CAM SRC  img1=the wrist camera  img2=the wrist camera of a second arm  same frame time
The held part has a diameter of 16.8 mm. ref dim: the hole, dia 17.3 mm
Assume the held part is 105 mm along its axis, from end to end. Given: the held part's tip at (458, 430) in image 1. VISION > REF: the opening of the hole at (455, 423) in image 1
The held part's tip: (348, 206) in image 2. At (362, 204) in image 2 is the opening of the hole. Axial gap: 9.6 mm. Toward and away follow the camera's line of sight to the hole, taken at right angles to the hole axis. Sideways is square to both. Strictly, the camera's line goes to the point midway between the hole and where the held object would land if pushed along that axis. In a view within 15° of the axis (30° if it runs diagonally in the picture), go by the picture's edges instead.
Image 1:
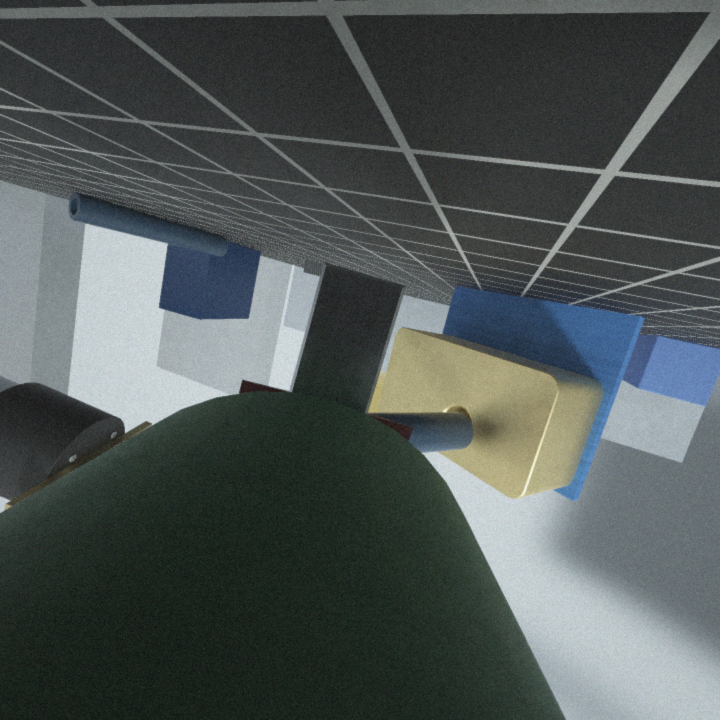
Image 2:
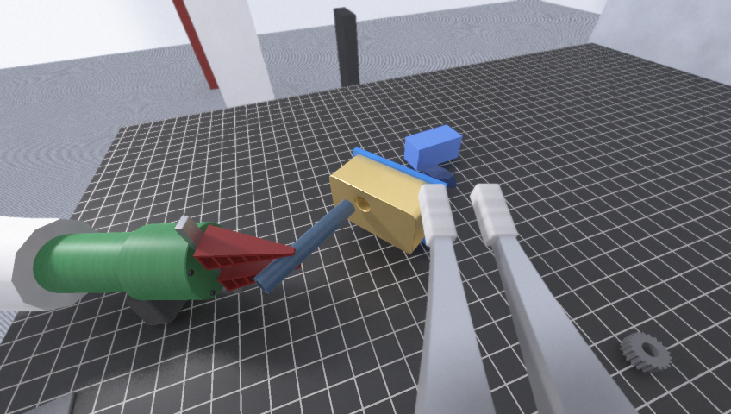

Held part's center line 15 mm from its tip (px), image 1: (435, 431)
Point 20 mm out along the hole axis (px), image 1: (427, 424)
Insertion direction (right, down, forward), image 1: [0.79, 0.08, 0.60]
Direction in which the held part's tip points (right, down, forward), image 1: [0.79, 0.08, 0.60]
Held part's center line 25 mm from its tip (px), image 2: (331, 222)
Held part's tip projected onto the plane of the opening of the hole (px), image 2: (354, 200)
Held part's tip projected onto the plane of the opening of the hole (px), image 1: (471, 430)
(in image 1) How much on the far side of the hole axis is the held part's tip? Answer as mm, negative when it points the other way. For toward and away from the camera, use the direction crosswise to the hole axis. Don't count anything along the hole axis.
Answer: -8.6
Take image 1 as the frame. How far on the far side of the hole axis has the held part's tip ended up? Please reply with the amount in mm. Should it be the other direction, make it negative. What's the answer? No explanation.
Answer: -8.6
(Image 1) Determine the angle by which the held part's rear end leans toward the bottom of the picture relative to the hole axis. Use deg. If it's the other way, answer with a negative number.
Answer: 0
